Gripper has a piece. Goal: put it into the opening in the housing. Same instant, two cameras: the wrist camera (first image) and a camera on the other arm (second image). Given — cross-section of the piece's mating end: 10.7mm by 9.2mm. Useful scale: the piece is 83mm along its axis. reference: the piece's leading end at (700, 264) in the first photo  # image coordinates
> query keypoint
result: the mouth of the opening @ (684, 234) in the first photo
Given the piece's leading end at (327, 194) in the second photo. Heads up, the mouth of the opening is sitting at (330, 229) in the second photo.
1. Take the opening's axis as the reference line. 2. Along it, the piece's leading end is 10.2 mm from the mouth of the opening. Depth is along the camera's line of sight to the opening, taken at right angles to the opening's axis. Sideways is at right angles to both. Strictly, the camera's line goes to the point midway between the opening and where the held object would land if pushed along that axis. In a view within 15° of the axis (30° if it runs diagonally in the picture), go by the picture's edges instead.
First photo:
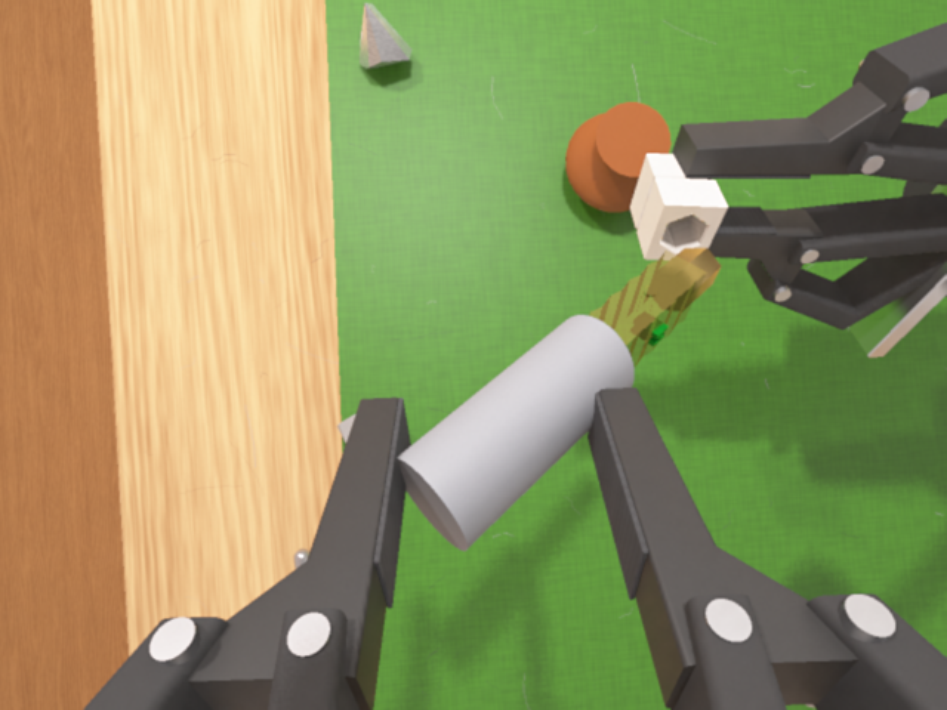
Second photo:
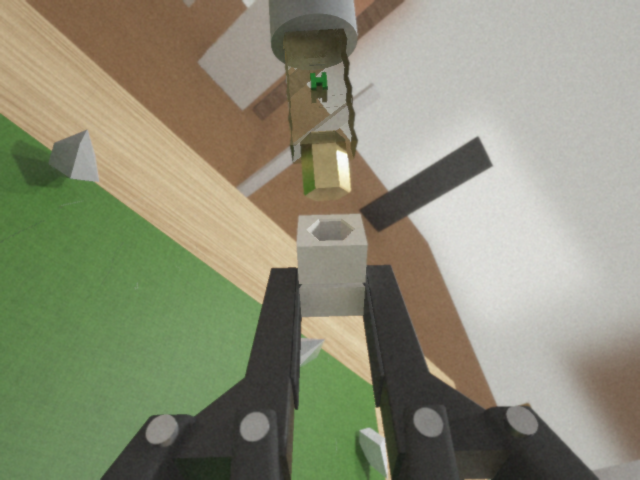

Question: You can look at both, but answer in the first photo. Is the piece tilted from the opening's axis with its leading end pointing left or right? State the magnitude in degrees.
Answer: right, 37.7 degrees
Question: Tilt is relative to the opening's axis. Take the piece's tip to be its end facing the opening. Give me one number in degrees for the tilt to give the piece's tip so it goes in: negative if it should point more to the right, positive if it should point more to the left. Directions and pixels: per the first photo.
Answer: +37.7°
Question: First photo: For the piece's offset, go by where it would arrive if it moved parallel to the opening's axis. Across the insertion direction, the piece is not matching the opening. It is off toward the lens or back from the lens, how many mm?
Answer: Back from the lens, 2 mm.
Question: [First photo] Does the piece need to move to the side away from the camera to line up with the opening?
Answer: No
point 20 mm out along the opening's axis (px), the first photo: (705, 291)
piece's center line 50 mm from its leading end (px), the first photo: (559, 389)
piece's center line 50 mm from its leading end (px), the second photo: (311, 8)
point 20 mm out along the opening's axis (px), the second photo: (330, 149)
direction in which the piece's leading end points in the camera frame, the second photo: [0.08, 0.98, -0.20]
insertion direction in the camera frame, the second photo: [0.02, 0.84, 0.54]
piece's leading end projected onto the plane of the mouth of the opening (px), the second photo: (327, 232)
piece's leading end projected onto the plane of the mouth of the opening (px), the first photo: (689, 237)
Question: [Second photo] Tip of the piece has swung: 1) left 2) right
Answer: 2
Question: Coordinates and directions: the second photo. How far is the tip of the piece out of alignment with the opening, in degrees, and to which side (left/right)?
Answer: 4.2 degrees, right
